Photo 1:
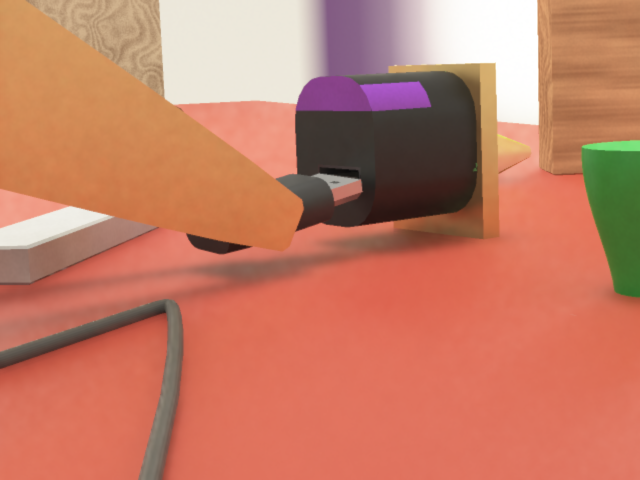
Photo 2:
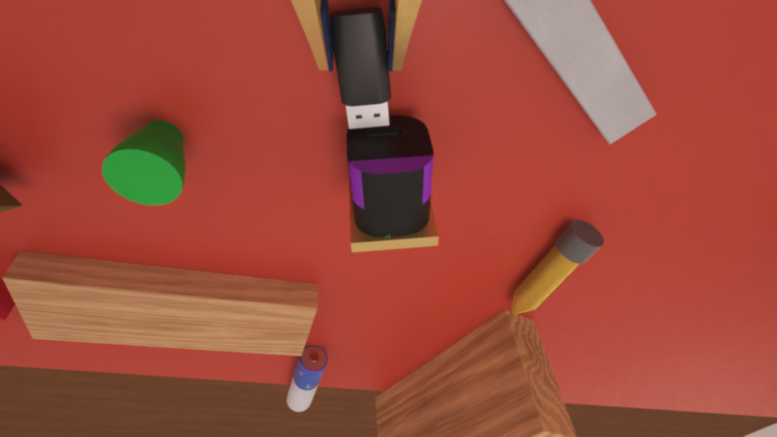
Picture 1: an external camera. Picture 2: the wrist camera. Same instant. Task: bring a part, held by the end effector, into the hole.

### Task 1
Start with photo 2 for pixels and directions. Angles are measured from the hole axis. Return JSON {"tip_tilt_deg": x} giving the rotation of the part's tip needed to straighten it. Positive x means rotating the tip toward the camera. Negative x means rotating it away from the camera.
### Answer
{"tip_tilt_deg": -9}
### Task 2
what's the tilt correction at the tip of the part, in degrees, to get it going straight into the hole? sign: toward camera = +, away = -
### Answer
-9°
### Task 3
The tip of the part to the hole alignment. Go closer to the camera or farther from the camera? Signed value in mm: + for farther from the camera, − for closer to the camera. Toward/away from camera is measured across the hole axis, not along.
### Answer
-1
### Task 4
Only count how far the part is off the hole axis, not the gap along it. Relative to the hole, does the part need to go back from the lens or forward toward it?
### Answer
Forward toward the lens, 1 mm.
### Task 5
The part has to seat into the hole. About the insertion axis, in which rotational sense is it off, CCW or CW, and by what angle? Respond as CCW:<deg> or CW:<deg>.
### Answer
CW:3
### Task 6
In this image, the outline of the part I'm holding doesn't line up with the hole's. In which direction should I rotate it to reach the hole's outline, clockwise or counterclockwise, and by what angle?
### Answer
Counterclockwise, 3°.
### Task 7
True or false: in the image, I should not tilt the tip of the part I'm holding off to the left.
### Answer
False
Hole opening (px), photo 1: x=339, y=179
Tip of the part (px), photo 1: x=341, y=186
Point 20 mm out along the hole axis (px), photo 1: x=265, y=187
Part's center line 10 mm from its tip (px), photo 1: x=306, y=197
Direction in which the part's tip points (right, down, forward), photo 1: [0.76, -0.27, 0.59]
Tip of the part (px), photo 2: x=369, y=124
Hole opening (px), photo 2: x=382, y=132
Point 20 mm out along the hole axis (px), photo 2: x=380, y=79
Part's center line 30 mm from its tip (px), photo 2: x=358, y=35
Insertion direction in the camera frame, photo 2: [0.02, 0.70, 0.71]
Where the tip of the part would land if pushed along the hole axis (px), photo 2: x=369, y=131
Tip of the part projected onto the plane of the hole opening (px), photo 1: x=351, y=185
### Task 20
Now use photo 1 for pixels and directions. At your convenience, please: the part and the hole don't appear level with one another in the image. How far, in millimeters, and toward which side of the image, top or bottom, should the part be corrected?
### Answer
Toward the top, 2 mm
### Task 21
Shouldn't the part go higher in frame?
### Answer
Yes
